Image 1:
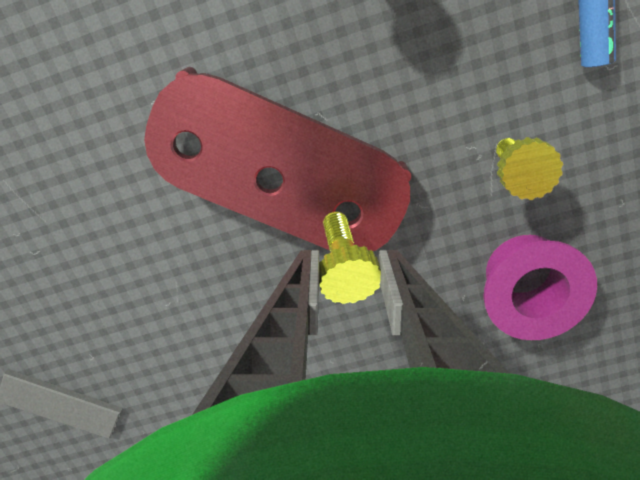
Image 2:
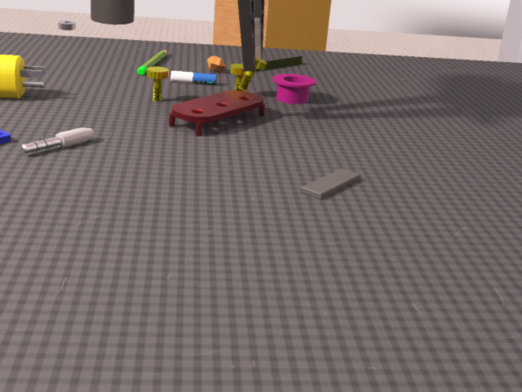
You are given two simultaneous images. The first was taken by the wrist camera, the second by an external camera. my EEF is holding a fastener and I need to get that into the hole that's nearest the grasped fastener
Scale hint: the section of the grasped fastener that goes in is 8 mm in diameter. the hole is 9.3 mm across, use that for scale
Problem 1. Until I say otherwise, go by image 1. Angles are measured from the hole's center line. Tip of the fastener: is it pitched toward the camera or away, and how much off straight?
Toward, 20°
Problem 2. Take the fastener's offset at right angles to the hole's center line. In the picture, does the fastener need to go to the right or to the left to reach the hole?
It needs to go to the right.
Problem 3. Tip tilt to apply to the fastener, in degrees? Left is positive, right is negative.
-8°
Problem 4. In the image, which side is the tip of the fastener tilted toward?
Left
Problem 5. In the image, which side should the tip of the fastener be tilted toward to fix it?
Right
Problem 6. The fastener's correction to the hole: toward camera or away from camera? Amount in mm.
Away from camera, 1.8 mm.
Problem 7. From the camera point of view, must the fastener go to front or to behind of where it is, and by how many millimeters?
To behind, 1.8 mm
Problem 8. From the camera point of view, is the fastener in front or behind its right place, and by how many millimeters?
In front, 1.8 mm
